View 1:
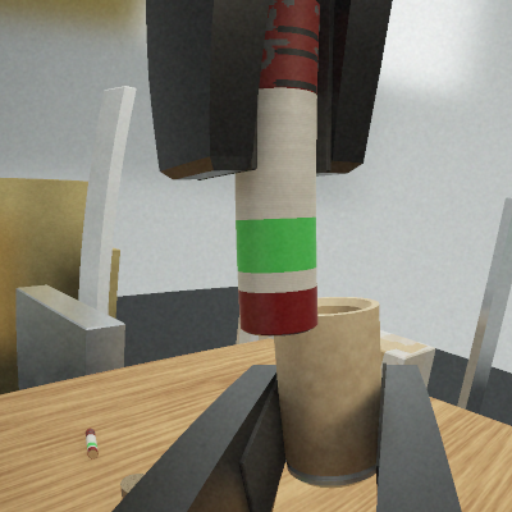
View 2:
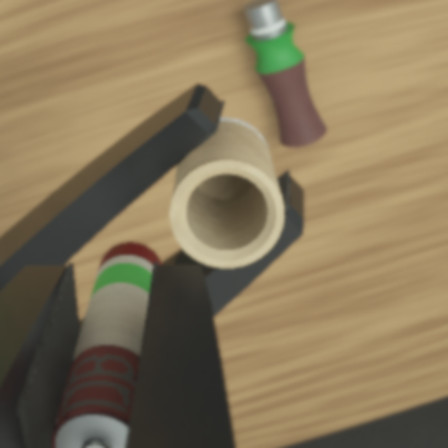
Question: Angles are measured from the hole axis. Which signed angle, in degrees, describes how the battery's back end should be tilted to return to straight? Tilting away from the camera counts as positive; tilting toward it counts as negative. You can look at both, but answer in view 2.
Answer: -2°

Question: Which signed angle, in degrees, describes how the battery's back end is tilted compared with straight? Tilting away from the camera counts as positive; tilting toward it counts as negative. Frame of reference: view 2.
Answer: +2°

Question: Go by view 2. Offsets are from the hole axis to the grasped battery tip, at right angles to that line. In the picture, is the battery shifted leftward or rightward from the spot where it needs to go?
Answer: It's shifted leftward.

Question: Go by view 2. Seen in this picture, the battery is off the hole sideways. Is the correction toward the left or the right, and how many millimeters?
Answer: Toward the right, 14.3 mm

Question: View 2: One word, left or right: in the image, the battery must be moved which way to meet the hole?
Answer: right

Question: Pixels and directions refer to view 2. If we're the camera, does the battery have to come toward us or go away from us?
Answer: toward us
